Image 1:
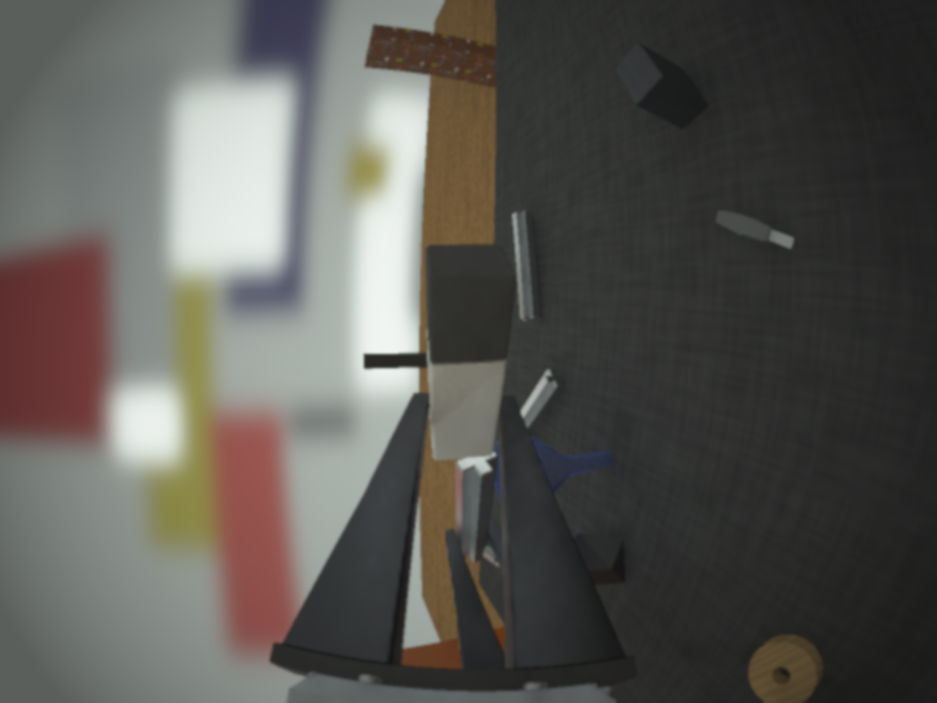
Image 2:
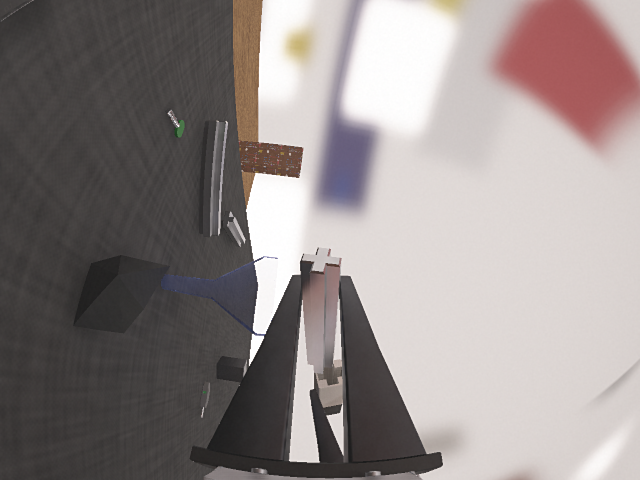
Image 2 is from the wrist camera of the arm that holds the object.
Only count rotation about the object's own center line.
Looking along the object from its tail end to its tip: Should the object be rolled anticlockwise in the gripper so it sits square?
Yes
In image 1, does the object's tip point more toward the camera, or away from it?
Toward
